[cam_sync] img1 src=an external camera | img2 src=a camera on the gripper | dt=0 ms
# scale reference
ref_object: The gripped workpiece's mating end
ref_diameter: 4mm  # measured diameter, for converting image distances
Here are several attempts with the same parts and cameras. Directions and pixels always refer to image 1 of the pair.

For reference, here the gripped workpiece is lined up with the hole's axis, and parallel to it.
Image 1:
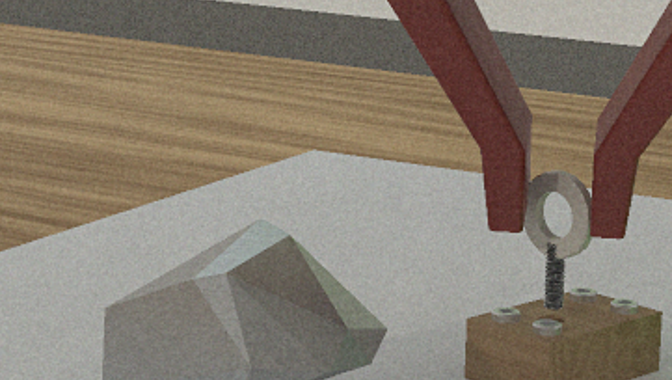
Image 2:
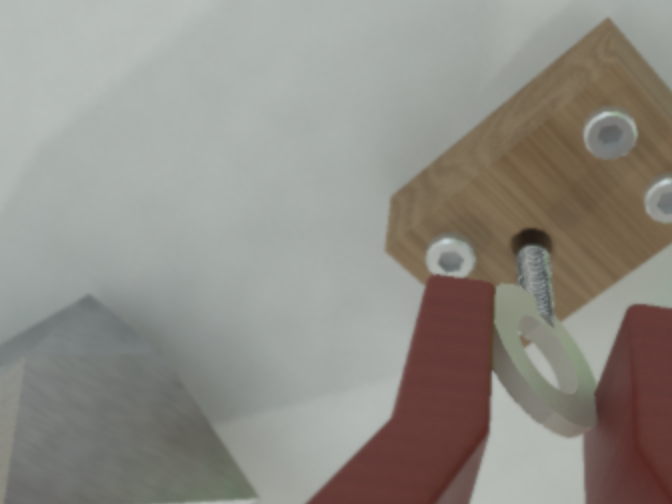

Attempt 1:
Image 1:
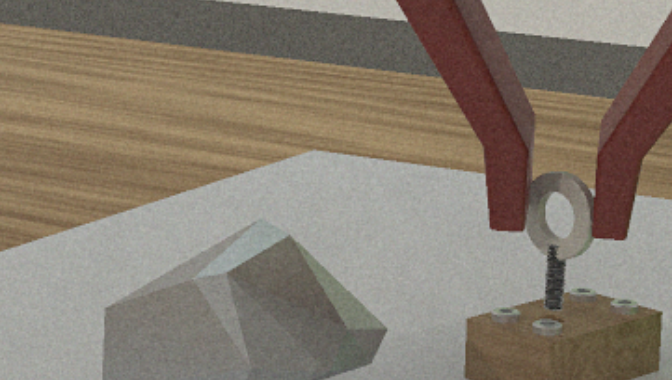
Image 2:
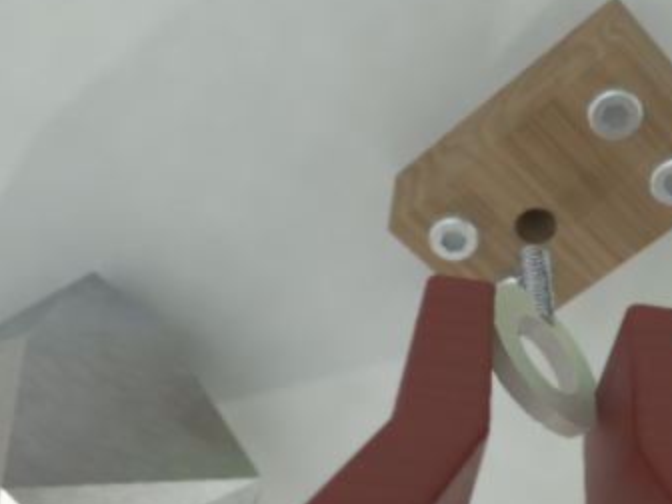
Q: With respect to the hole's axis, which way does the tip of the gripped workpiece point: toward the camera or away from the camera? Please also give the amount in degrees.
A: Toward, 1°
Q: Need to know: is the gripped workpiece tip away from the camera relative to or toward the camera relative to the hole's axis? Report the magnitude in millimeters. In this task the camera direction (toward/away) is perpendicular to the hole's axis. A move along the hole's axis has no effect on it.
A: Toward, 2 mm
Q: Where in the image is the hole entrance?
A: [552, 319]

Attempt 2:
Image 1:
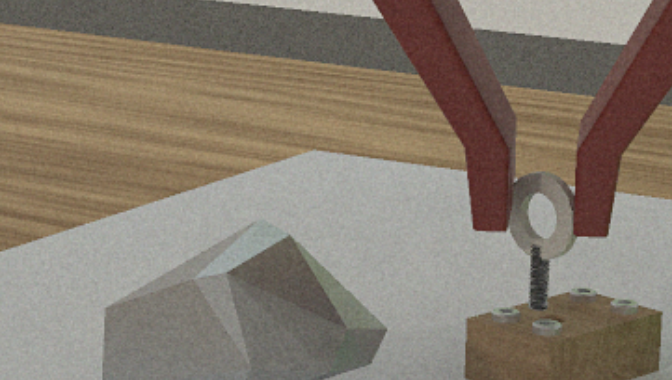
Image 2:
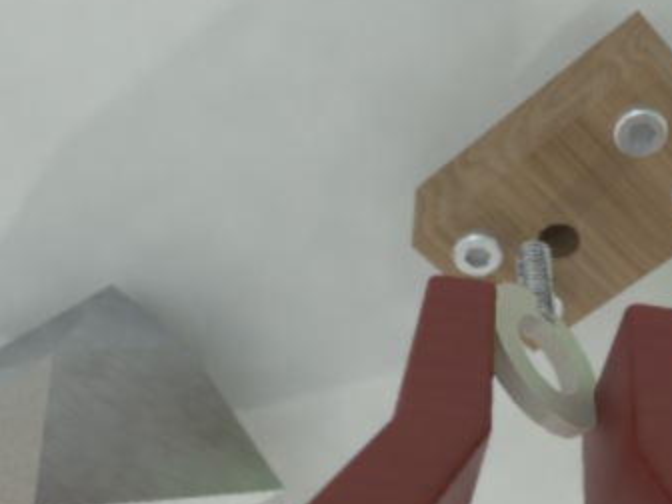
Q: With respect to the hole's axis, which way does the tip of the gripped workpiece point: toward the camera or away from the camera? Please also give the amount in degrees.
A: 0°
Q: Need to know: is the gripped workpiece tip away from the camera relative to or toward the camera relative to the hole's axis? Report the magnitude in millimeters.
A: 0 mm
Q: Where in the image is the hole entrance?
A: [552, 319]
